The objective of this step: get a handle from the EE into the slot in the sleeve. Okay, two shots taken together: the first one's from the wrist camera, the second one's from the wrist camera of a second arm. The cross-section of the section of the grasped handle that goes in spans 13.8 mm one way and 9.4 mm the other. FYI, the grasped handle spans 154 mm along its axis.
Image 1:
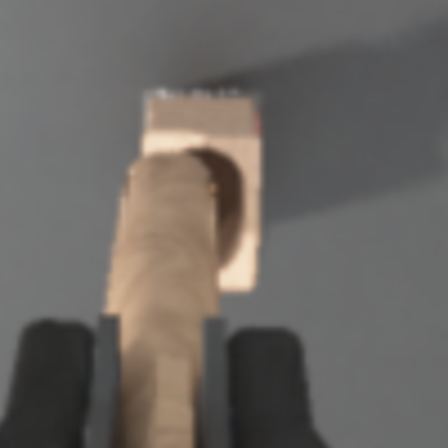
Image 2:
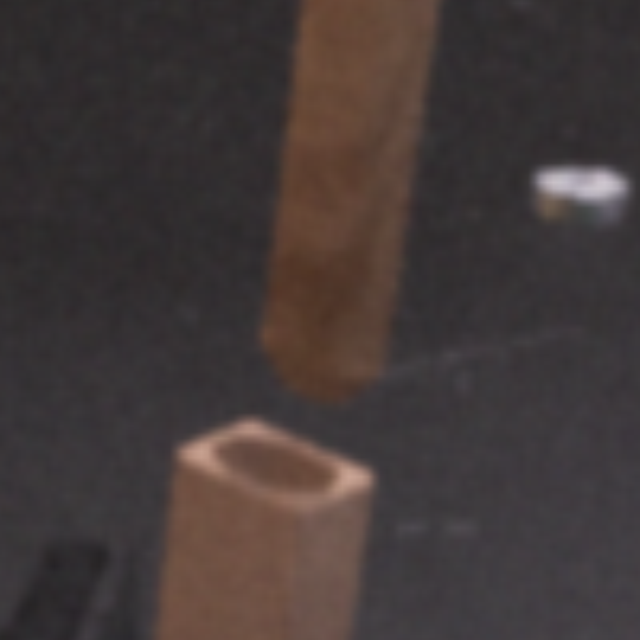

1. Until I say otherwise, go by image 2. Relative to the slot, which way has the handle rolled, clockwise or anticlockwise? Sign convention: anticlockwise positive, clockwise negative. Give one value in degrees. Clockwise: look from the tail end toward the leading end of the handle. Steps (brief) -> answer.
Across its leading end, its midline runs from (289, 373) to (348, 401)
Matched to the slot, that would run from (287, 373) to (350, 400)
So it's rolled about 5° clockwise
Answer: -5
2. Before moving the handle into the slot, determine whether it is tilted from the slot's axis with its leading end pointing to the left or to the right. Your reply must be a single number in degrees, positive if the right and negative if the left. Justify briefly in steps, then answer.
Leading end at (318, 387)
30 mm back along its center line: (354, 114)
If it were straight, that would be at (357, 114)
The difference has a component of 2.1 px to the left
At about 10.01 px/mm, that's 2.1 / 10.01 = 0.2 mm
Its tail end leans asin(0.2 / 30) = 0° that way
Answer: 0
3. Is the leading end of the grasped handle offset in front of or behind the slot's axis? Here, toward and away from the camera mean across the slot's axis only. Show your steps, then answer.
Leading end at (318, 387), slot at (275, 463)
Gap along the axis ≈ 8.5 mm
Pushed straight in, it lands at (308, 459)
Its miss has a component of 8.3 px away from the viewer
Scale that way ≈ 4.05 px/mm
Offset = 8.3 / 4.05 = 2.0 mm
Answer: Behind
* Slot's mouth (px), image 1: (199, 211)
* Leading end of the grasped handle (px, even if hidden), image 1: (165, 207)
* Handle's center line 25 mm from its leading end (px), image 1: (164, 246)
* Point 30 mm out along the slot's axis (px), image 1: (198, 258)
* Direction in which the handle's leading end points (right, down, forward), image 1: [0.02, -0.12, 0.99]
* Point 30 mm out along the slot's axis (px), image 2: (311, 195)
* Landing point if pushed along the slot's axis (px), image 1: (167, 195)
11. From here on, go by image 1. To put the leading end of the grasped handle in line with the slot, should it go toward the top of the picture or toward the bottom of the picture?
Down
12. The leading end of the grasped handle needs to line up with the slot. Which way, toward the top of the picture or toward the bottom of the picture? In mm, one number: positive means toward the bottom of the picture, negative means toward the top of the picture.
1.8
